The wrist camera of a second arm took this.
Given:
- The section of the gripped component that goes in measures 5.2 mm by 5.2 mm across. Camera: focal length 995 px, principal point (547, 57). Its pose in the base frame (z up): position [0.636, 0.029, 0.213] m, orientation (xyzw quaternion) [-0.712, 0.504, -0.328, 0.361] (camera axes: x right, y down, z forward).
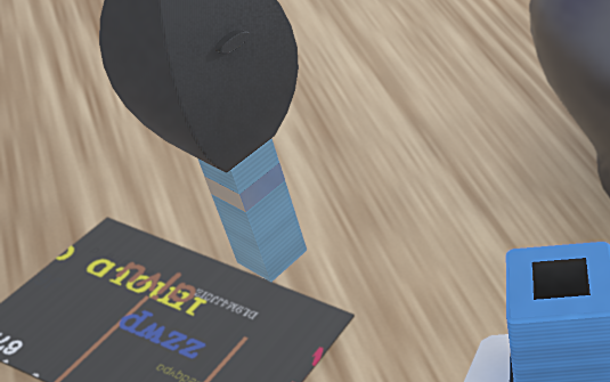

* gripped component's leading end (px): (272, 257)
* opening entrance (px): (560, 278)
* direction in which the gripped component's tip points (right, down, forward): [0.08, 0.81, 0.59]
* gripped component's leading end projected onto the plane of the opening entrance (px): (280, 288)
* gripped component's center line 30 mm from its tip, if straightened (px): (206, 3)
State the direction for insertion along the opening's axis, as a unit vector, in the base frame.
[0.00, -0.18, -0.98]
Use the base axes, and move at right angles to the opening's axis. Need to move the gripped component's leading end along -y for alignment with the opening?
yes
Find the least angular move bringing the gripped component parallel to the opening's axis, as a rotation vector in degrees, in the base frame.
[-1, 7, -1]
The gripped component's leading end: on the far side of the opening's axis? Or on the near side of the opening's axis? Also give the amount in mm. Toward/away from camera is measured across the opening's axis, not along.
far side, 7.4 mm
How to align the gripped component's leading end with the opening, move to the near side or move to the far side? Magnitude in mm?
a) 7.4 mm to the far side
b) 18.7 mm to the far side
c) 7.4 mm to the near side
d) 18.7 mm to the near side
c
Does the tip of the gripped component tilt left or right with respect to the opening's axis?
right
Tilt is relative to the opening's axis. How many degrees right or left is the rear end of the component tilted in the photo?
2° left.
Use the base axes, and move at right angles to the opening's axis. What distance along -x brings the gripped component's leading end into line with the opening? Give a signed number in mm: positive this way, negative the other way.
-7.7
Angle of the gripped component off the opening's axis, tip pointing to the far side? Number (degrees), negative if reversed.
7
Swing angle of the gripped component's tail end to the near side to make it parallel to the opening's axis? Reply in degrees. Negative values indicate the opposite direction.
-7
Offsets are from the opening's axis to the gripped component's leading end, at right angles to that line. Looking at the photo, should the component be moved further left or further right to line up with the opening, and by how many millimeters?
Further right, 29.4 mm
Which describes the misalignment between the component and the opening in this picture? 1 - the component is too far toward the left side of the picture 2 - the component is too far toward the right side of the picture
1
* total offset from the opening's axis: 30.3 mm
